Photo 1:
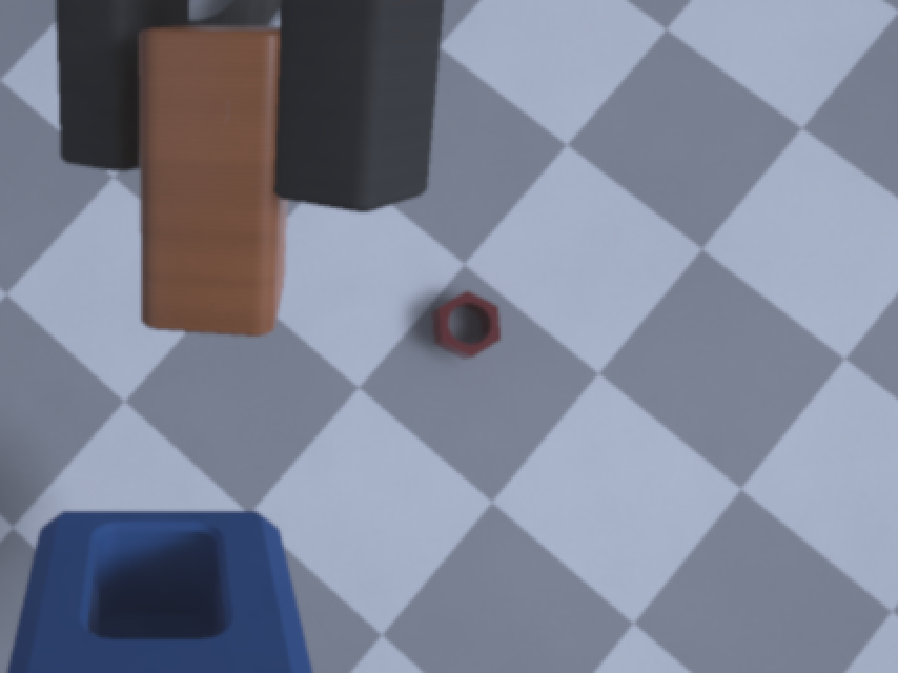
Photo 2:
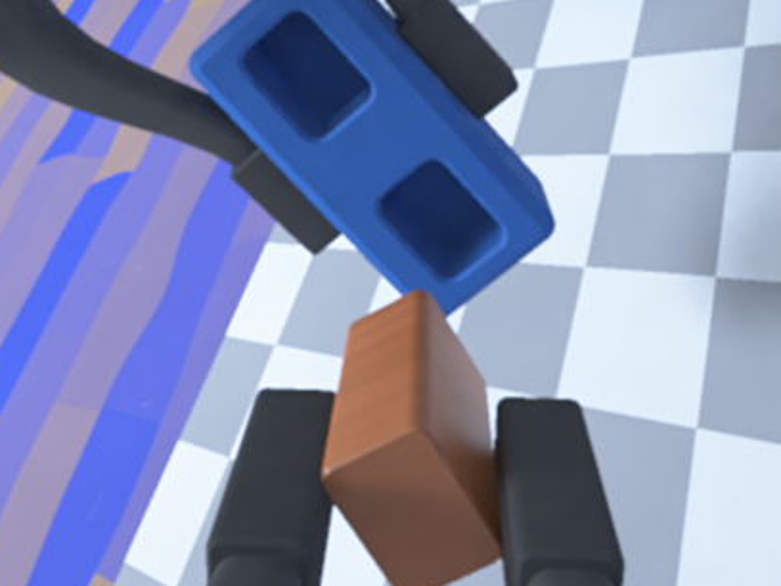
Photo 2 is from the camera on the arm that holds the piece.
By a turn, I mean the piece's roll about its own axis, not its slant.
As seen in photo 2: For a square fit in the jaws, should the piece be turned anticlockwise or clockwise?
Clockwise

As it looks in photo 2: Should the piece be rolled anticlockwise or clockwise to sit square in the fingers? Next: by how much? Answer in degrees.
Clockwise, 31.5 deg
